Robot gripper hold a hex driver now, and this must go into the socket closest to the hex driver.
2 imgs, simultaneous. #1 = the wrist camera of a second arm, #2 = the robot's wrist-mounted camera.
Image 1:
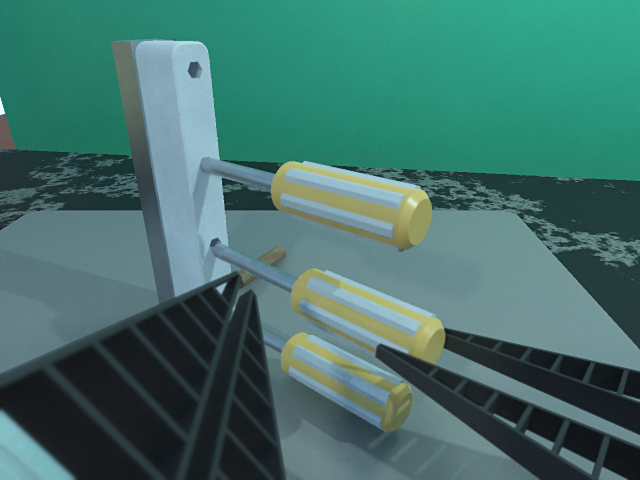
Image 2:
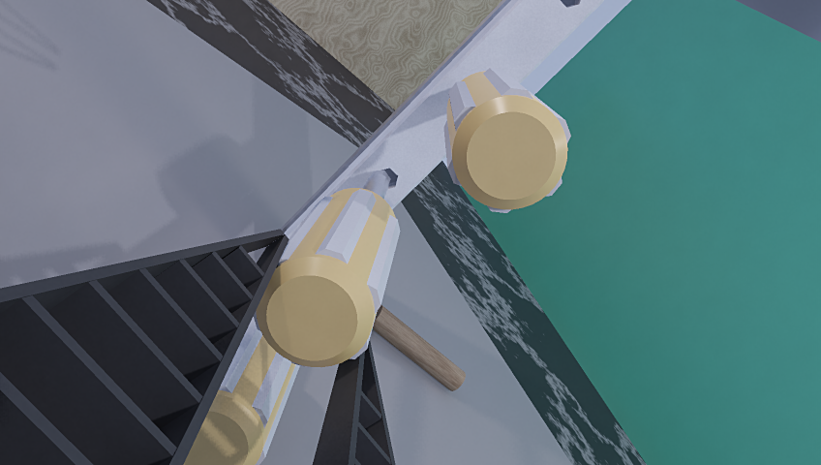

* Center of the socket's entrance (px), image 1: (215, 244)
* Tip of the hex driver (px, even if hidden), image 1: (217, 249)
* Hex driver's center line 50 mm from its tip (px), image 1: (274, 276)
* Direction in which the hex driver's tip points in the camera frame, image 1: [-0.74, -0.28, 0.62]
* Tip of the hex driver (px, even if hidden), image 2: (380, 179)
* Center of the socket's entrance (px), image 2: (386, 179)
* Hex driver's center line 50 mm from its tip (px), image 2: (365, 208)
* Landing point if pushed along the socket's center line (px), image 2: (380, 177)
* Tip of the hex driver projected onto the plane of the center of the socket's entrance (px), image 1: (212, 247)
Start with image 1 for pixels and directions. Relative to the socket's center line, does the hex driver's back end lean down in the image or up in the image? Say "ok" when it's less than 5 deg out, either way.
ok
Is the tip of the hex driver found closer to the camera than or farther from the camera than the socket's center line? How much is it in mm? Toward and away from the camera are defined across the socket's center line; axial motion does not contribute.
Closer, 1.1 mm
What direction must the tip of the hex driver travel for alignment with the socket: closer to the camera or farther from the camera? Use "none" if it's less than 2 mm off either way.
none
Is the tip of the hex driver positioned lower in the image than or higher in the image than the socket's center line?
Lower
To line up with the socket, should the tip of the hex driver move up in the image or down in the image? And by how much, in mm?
Up, 2.3 mm
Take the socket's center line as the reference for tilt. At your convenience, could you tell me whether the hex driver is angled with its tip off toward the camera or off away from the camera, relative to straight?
Away
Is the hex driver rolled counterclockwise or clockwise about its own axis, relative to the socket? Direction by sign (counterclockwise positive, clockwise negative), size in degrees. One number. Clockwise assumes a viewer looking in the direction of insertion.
-10
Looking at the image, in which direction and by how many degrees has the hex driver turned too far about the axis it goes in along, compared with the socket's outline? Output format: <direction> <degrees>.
clockwise 10
